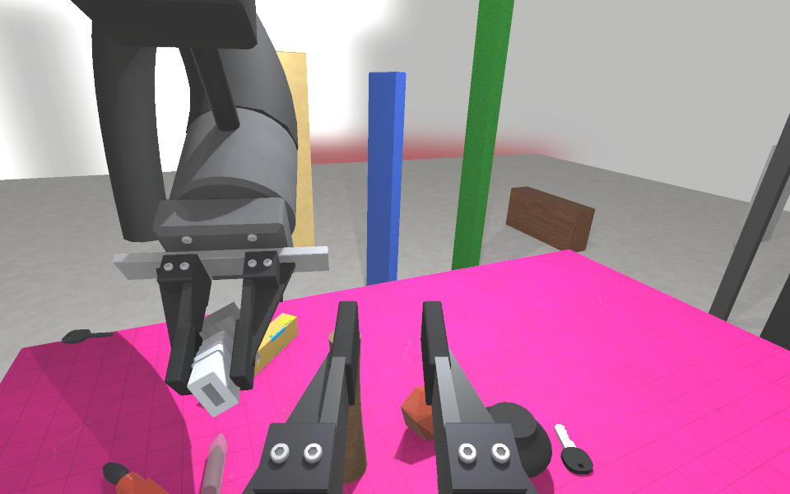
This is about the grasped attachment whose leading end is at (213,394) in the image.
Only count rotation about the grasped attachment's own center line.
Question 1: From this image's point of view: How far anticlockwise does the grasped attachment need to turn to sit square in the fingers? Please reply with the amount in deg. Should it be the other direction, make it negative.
-25
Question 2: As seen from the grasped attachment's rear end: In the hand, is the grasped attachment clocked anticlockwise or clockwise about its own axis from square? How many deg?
25 deg clockwise
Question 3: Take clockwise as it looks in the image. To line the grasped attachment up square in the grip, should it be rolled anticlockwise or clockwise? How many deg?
25 deg clockwise
